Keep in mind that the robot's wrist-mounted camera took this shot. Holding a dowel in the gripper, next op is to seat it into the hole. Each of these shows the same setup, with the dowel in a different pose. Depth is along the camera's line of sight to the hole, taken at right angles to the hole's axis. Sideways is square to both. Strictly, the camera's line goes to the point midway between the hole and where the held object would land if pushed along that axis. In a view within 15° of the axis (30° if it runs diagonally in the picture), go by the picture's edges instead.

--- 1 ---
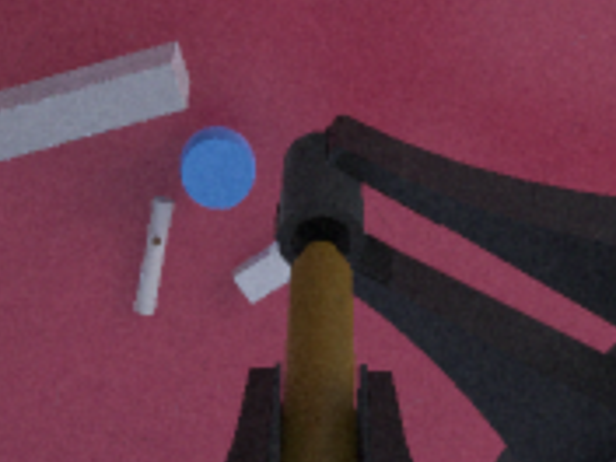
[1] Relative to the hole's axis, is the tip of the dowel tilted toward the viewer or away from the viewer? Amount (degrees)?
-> 0°
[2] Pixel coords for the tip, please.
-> [321, 254]
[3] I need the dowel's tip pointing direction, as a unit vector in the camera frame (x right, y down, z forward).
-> [0.00, -0.66, 0.75]
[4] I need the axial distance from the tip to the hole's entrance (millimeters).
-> 4 mm

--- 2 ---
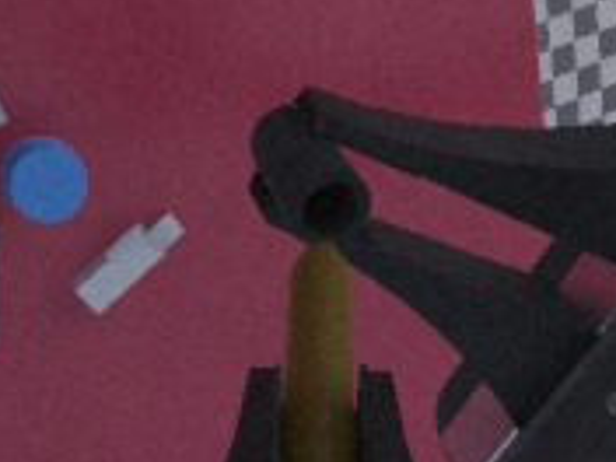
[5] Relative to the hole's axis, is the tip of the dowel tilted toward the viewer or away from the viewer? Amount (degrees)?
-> away, 9°
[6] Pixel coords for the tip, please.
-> [321, 254]
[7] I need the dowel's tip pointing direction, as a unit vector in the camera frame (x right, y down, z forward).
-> [0.00, -0.66, 0.75]
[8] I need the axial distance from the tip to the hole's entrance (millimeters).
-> 8 mm

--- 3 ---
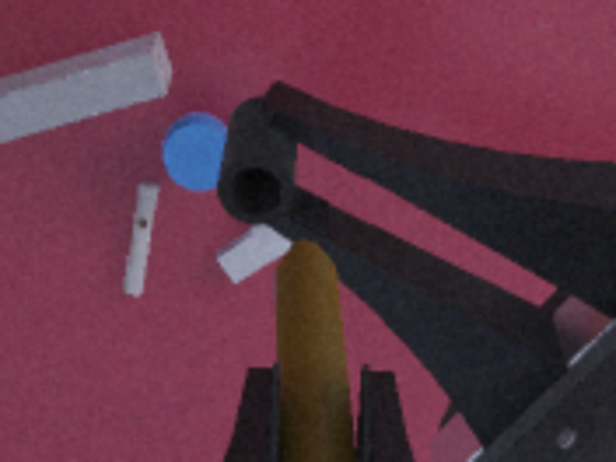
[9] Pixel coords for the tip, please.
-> [304, 254]
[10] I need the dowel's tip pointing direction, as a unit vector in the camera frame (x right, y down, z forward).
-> [-0.06, -0.66, 0.75]
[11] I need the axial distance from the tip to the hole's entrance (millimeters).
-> 25 mm

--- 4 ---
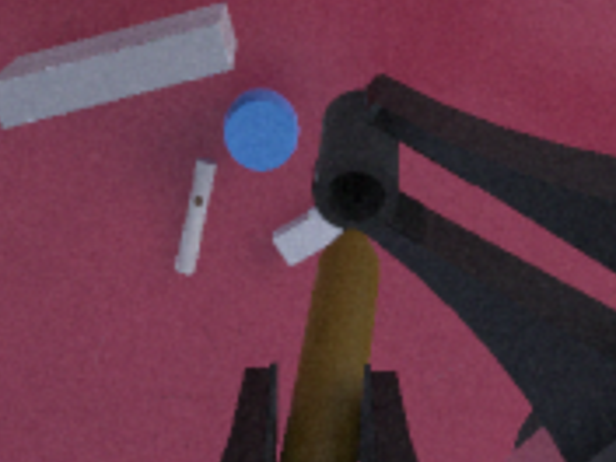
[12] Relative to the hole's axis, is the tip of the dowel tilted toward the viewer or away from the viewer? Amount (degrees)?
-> toward, 2°
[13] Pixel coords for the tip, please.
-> [352, 243]
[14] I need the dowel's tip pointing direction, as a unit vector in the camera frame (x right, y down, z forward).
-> [0.12, -0.70, 0.70]
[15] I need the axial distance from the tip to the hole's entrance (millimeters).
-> 13 mm

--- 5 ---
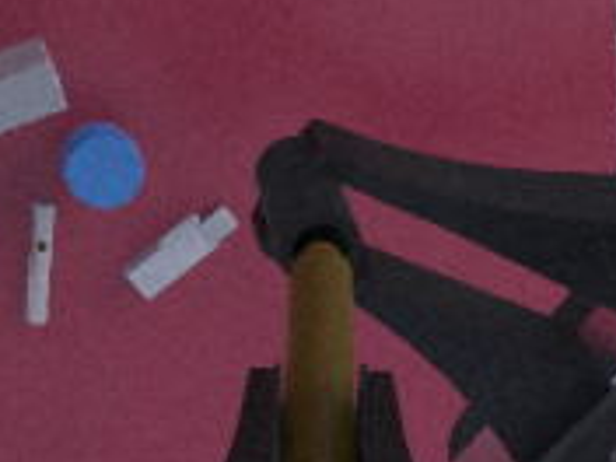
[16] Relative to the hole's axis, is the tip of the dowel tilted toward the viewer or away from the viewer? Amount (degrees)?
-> away, 5°
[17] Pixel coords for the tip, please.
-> [321, 254]
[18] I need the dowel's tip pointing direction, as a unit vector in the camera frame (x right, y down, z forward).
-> [0.00, -0.66, 0.75]
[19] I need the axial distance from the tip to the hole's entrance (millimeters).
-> 3 mm

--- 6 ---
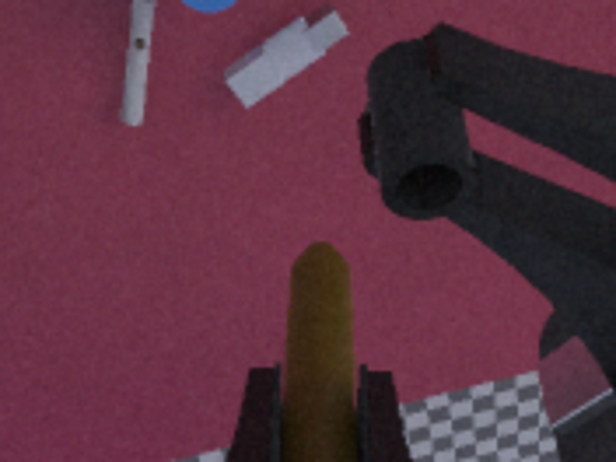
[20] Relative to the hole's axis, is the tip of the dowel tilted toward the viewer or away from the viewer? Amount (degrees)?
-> away, 17°
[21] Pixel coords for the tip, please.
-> [321, 254]
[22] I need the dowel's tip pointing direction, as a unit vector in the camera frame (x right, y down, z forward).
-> [0.00, -0.66, 0.75]
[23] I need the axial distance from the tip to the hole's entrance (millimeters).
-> 1 mm

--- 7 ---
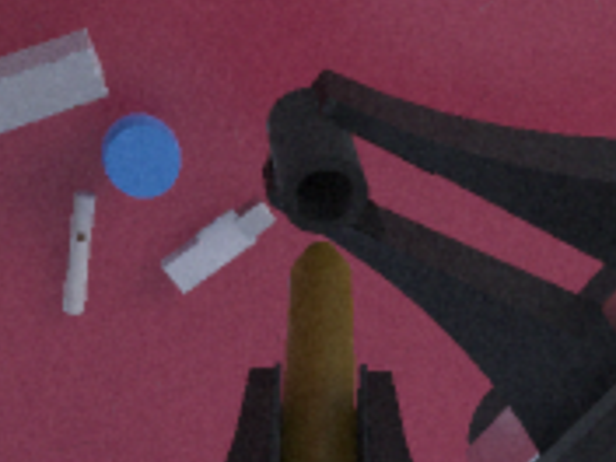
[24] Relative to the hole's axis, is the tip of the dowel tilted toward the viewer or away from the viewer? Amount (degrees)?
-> away, 2°
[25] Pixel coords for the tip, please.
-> [321, 254]
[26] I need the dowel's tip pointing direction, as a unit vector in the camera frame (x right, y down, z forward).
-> [0.00, -0.66, 0.75]
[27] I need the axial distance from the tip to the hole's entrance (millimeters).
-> 7 mm

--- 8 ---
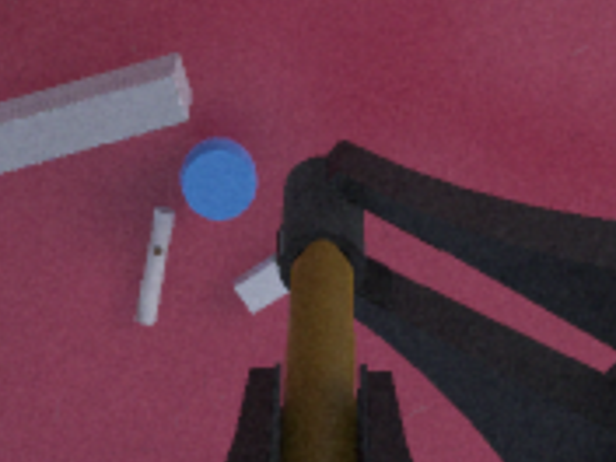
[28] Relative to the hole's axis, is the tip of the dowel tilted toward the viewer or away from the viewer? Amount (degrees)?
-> 0°
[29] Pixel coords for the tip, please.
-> [322, 253]
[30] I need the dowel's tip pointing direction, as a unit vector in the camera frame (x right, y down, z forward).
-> [0.01, -0.66, 0.75]
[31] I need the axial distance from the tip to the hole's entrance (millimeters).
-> 1 mm
